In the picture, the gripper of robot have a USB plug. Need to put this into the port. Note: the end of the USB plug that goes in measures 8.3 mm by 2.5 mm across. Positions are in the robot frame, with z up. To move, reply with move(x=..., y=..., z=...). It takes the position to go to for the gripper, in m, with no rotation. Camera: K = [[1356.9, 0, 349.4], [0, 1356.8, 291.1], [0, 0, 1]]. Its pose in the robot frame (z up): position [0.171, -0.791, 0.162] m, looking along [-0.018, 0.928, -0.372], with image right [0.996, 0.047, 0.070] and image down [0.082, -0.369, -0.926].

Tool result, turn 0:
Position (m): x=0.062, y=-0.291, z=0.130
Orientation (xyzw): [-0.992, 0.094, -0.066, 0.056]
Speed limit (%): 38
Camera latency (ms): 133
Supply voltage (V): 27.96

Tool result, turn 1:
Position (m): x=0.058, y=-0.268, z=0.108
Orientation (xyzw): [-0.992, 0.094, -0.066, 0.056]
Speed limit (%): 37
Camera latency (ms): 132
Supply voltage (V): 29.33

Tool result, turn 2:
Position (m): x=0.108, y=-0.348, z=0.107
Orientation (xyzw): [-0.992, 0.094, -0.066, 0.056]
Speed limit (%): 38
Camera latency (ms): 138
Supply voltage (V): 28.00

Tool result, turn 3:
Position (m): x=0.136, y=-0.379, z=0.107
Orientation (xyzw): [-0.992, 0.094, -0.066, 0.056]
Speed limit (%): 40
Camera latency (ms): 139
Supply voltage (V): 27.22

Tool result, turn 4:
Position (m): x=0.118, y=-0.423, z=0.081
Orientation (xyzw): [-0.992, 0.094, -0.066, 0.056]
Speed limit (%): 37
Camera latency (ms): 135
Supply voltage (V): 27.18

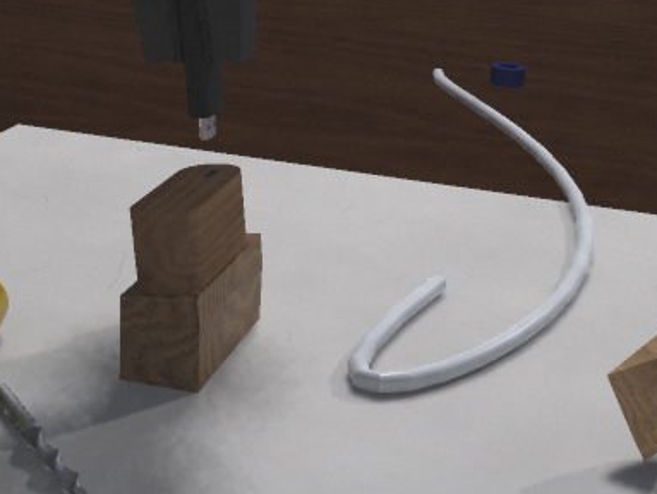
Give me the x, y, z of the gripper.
x=0.118, y=-0.423, z=0.081
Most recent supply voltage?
27.18 V
